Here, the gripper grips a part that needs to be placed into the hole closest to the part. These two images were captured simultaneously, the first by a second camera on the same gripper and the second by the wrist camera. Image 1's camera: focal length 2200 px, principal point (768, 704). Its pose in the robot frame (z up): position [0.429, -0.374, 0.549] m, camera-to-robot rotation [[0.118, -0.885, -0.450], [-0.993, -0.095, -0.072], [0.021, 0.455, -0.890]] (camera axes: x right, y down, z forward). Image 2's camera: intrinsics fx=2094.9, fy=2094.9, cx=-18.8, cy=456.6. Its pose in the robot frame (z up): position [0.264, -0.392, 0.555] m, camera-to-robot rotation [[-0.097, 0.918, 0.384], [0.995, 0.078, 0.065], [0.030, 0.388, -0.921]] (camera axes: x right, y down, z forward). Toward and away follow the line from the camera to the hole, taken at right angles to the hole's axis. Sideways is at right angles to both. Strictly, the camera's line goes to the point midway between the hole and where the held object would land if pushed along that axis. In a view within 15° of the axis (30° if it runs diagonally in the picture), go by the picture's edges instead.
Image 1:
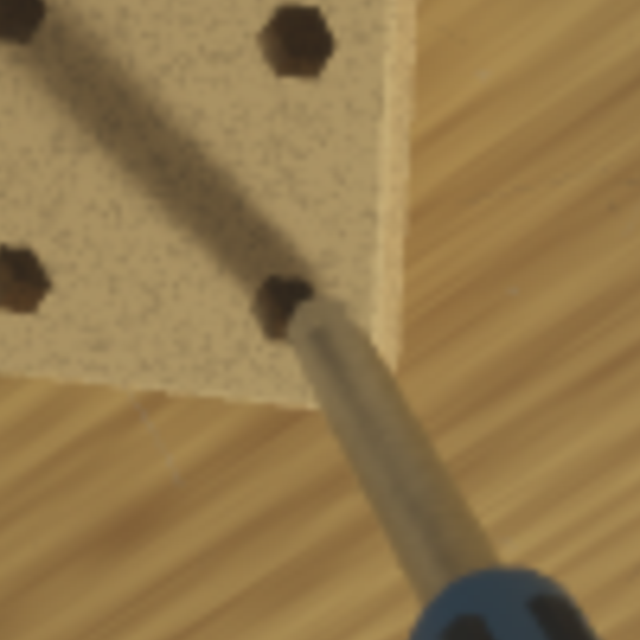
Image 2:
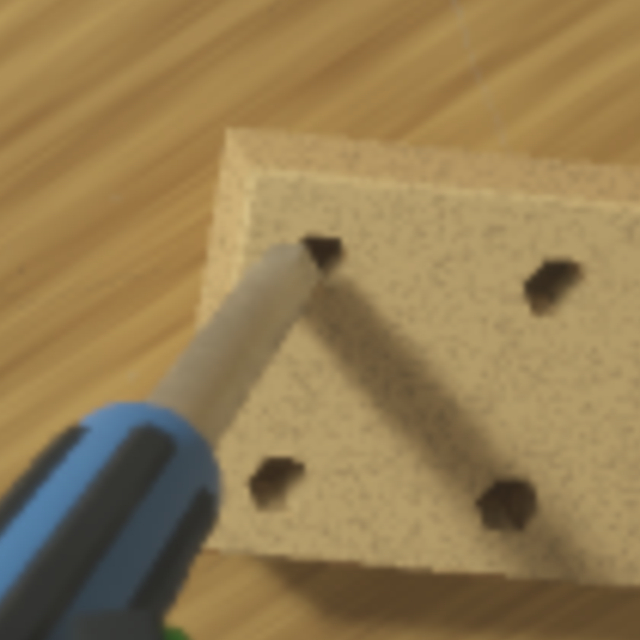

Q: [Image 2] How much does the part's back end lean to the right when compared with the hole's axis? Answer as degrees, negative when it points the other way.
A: -15

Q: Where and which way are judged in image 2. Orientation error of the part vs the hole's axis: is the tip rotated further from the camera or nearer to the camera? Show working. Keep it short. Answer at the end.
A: Tip at (288, 272)
50 mm back along its center line: (211, 381)
If it were straight, that would be at (363, 411)
The difference has a component of 89.5 px nearer to the camera
At about 8.33 px/mm, that's 89.5 / 8.33 = 10.7 mm
Its back end leans asin(10.7 / 50) = 12° that way, so its tip points further from the camera
Answer: Further

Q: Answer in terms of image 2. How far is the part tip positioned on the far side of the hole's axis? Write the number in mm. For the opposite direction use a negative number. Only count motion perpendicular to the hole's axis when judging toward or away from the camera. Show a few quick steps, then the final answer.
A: Image 2: tip at (288, 272), hole at (318, 266)
Image 1: tip at (321, 327), hole at (287, 311)
Let g be the gap along the axis, d the offset away from image 2's camera, and s the offset to the right in image 2
s ≈ -3.8 mm
In image 2 it looks -1.4 mm out along the axis: 0.35 g + 0.94 d + 0.02 s = -1.4
In image 1 it looks -0.4 mm out along the axis: 0.34 g - 0.42 d + 0.84 s = -0.4
Solving: g = 4.4 mm, d = -3.1 mm
Answer: -3.1
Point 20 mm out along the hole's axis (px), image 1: (257, 363)
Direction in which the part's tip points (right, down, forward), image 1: [-0.35, -0.48, 0.81]
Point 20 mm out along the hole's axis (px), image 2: (346, 314)
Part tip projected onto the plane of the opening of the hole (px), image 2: (283, 262)
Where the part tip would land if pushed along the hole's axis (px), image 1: (327, 316)

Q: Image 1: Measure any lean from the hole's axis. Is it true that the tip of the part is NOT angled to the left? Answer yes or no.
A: no

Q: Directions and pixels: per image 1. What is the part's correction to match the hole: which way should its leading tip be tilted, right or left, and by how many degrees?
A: Right, 18 degrees
